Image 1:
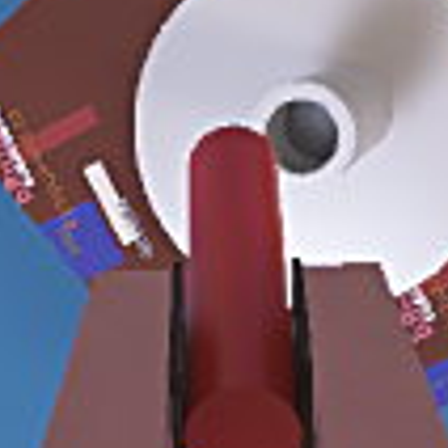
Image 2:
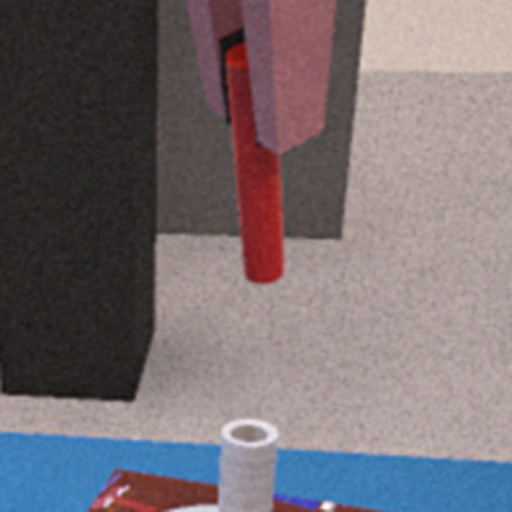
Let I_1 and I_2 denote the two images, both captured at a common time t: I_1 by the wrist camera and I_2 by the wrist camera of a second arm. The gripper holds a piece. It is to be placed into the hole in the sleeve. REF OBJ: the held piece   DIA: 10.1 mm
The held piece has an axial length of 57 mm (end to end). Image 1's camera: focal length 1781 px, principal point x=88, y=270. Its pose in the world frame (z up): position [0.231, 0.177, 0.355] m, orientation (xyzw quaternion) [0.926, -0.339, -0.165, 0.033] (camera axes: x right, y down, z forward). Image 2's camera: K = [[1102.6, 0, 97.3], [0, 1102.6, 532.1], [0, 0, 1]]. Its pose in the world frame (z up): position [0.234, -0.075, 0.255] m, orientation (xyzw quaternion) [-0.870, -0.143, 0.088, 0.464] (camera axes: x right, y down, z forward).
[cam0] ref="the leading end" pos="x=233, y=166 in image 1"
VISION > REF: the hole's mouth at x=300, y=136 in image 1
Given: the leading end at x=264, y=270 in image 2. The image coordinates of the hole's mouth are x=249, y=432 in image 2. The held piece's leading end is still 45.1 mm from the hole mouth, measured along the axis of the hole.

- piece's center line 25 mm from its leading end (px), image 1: x=236, y=265
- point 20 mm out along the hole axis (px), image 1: x=273, y=152
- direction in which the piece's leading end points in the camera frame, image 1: [0.06, -0.46, 0.89]
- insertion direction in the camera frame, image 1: [0.28, -0.17, 0.94]
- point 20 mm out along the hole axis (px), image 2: x=254, y=364
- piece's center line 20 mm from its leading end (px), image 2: x=259, y=204
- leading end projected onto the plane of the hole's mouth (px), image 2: x=253, y=431
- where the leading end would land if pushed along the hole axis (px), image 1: x=300, y=127
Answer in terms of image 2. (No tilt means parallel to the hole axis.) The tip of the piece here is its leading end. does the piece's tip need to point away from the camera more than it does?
no
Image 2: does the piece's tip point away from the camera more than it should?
yes
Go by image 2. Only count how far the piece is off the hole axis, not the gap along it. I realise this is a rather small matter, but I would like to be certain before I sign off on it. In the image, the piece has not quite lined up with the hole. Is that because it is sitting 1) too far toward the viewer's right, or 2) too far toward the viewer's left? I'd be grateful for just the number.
1
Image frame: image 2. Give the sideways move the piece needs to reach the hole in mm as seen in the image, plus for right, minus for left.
-0.9 mm
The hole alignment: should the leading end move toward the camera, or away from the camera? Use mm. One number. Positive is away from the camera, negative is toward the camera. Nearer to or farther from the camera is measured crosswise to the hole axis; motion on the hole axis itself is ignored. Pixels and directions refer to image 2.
-0.7
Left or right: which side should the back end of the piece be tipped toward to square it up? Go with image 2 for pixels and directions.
Right
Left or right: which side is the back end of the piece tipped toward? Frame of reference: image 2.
Left
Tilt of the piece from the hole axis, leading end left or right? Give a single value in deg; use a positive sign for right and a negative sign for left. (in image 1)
-12
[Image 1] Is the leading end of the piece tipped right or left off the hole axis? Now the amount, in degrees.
12 deg left
